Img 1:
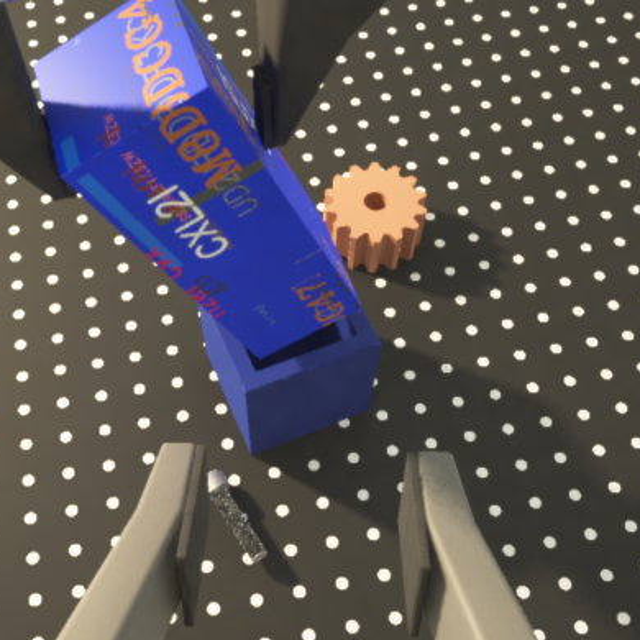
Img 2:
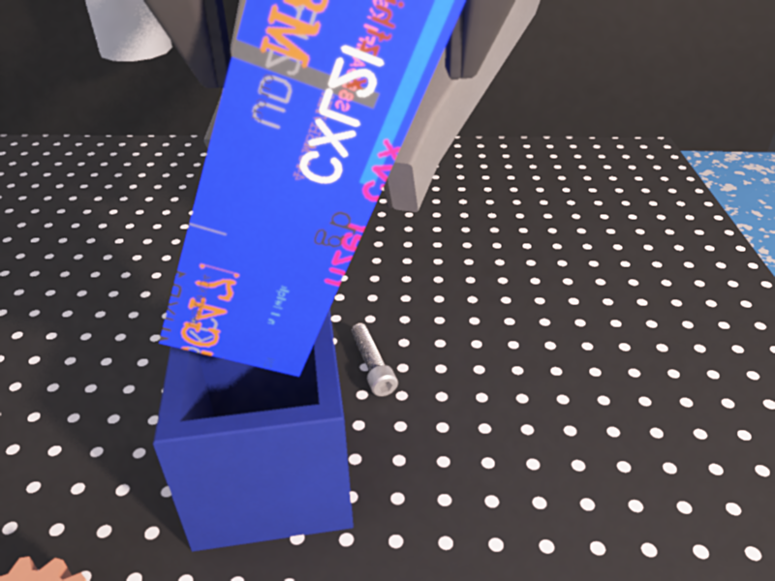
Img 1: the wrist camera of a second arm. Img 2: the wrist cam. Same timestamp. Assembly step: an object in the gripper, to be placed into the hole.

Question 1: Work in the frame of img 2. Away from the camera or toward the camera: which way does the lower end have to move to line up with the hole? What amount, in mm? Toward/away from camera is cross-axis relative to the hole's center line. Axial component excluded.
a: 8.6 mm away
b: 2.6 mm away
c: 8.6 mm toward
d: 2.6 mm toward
d
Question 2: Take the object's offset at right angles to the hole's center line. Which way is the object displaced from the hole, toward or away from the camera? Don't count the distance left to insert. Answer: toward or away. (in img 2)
away
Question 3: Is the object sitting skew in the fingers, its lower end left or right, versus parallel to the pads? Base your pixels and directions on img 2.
Left
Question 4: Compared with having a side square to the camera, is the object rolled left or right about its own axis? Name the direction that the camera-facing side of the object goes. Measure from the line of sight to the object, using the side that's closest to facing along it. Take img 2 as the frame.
Right
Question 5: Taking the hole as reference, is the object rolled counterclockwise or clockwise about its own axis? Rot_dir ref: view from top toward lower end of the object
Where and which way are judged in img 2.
Clockwise
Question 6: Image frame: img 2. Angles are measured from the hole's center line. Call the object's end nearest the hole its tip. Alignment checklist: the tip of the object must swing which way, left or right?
right
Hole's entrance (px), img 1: (285, 310)
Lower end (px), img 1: (292, 288)
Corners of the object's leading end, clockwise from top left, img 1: (229, 272), (324, 220), (362, 307), (259, 359)
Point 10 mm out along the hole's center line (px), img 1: (285, 287)
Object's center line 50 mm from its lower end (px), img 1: (196, 173)
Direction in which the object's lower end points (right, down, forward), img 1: [0.39, 0.33, 0.86]
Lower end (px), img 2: (239, 315)
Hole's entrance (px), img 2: (251, 365)
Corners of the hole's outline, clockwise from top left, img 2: (192, 331), (311, 318), (319, 404), (179, 421)
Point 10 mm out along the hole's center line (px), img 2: (244, 331)
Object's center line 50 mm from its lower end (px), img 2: (313, 100)
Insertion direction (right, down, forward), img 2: [0.02, 0.80, 0.60]
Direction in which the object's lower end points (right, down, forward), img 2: [-0.38, 0.75, 0.54]
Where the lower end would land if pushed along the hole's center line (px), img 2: (248, 358)
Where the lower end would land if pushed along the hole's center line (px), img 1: (292, 316)
